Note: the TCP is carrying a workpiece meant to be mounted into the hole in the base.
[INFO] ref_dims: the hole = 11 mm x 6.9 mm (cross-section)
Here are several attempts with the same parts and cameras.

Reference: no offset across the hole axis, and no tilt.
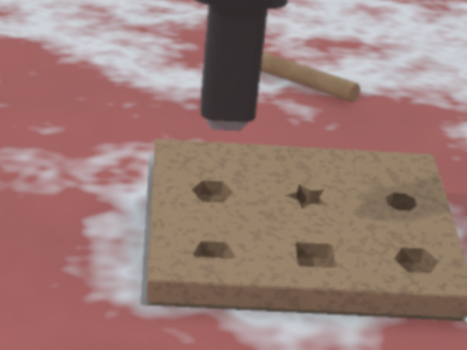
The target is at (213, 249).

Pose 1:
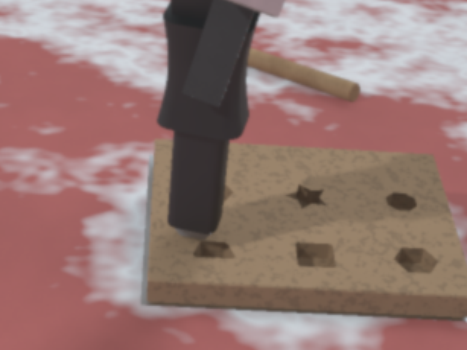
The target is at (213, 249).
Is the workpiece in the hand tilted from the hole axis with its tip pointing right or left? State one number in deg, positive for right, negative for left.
0

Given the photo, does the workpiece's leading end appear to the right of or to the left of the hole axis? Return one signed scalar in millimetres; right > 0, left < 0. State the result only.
-5.7

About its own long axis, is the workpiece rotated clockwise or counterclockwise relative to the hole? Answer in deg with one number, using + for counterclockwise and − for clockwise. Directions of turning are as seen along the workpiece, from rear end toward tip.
-14

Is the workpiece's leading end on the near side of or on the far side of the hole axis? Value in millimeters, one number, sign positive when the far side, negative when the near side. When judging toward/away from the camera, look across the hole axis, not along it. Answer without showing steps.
5.0
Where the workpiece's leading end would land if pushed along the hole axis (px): (193, 236)

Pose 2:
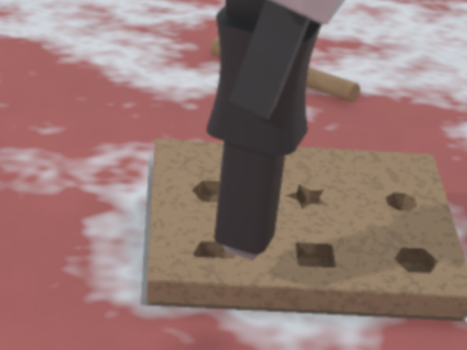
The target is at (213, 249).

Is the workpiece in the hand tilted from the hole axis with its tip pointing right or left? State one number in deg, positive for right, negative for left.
0

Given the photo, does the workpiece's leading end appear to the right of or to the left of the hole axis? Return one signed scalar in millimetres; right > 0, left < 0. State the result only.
7.3

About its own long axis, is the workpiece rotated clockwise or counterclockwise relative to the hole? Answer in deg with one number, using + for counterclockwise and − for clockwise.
-23

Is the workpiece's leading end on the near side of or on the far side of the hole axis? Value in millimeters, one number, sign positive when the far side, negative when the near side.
-12.4
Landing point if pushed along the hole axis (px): (238, 283)

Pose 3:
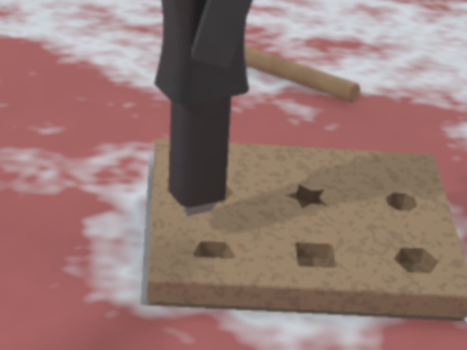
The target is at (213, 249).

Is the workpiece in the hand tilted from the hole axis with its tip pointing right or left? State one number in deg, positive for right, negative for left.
2

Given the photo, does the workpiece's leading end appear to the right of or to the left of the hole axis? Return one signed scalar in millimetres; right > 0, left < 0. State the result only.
-5.6

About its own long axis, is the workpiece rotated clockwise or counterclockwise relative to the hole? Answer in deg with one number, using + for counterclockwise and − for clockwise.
25

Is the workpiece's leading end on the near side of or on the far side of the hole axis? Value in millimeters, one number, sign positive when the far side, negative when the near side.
7.7
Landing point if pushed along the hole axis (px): (194, 229)

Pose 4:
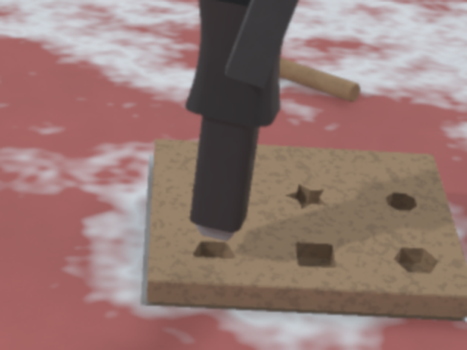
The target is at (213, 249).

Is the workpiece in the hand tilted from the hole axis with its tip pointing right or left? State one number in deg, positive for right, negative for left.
-2

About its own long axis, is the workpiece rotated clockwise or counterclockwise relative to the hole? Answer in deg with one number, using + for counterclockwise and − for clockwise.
-17

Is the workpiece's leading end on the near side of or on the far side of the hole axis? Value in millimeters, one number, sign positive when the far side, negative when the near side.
-4.3
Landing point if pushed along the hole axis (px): (213, 259)

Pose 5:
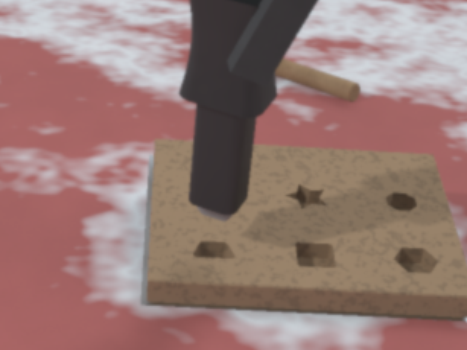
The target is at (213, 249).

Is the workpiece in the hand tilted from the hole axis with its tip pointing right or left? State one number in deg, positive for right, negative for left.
0

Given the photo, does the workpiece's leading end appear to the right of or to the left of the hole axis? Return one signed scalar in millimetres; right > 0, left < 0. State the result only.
-0.2

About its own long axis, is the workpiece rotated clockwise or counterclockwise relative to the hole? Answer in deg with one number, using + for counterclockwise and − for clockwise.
-25

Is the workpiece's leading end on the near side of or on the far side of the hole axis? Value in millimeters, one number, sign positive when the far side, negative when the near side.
1.7
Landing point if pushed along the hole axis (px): (213, 245)

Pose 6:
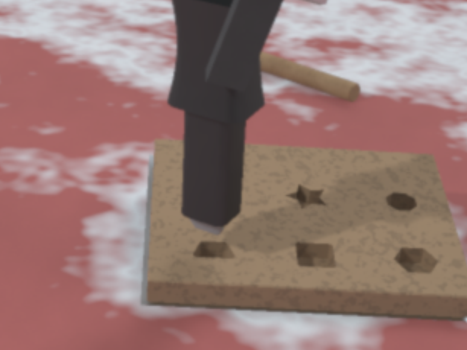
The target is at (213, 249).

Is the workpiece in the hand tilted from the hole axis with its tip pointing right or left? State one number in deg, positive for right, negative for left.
2

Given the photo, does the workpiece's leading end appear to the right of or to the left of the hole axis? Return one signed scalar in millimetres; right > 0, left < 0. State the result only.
-1.4

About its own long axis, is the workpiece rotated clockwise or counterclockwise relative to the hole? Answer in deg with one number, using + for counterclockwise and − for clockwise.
-30

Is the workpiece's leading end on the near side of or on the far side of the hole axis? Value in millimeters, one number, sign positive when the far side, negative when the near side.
-0.1
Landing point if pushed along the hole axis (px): (208, 249)

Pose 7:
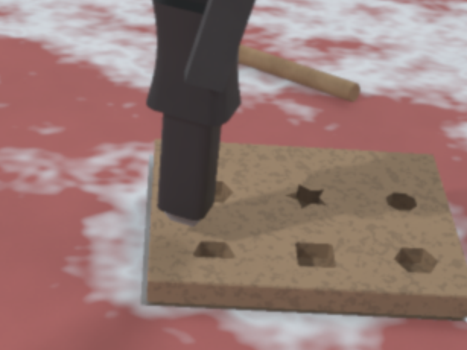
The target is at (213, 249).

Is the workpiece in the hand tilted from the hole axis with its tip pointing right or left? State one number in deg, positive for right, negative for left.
0

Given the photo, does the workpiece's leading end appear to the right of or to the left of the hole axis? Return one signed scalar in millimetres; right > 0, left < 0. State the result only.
-8.4

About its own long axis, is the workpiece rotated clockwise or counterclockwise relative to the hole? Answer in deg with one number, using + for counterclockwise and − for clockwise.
-22

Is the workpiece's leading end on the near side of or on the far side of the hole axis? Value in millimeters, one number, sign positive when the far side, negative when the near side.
5.7
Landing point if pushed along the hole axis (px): (183, 233)
